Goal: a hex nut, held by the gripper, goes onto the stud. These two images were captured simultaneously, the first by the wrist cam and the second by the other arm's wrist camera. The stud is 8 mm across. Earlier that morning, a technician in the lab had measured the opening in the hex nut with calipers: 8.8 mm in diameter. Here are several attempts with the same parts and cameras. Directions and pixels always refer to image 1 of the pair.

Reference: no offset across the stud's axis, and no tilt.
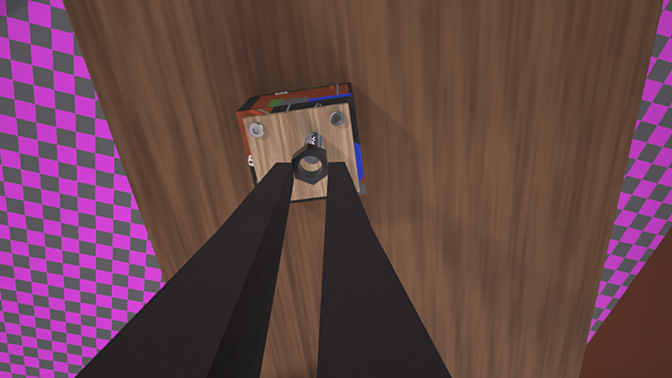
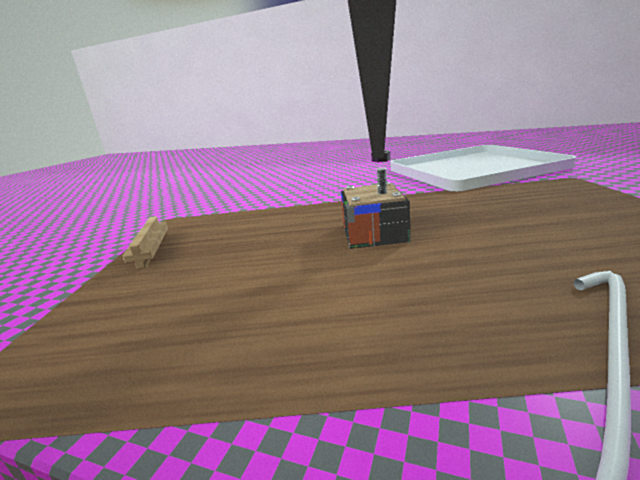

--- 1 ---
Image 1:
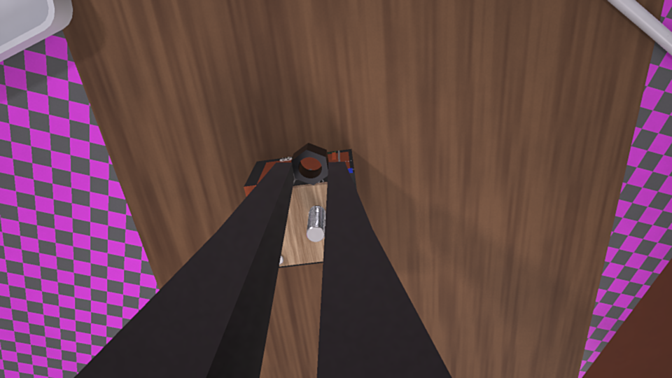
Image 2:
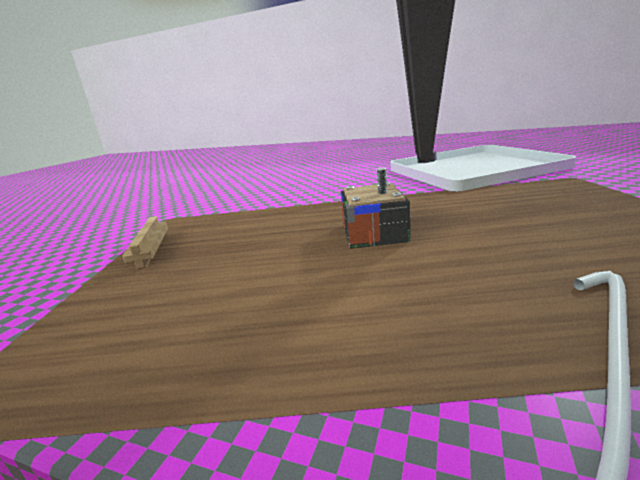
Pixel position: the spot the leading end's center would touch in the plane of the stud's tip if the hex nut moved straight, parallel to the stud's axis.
[312, 158]

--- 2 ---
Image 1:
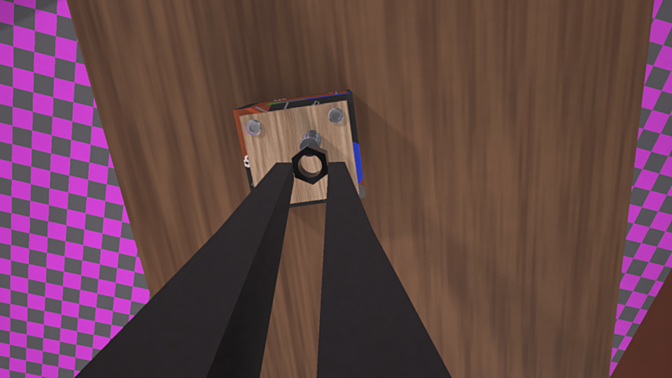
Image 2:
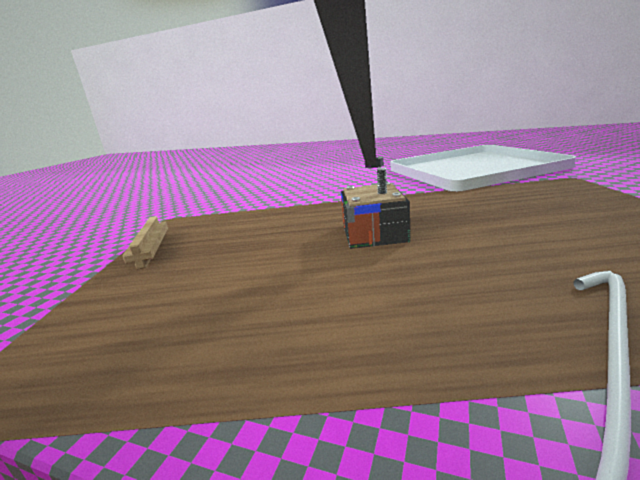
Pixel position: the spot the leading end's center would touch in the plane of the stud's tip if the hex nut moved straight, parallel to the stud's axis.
[312, 160]

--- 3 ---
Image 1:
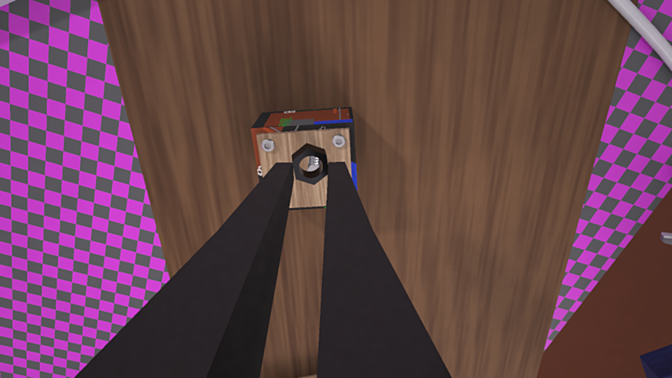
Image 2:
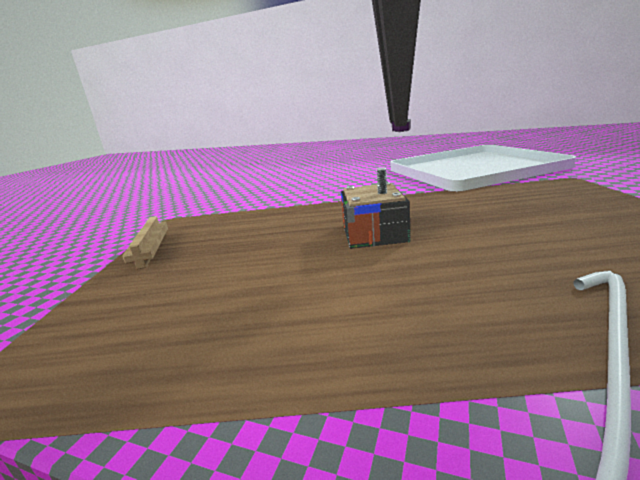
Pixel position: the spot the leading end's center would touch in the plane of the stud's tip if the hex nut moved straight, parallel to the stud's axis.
[313, 139]
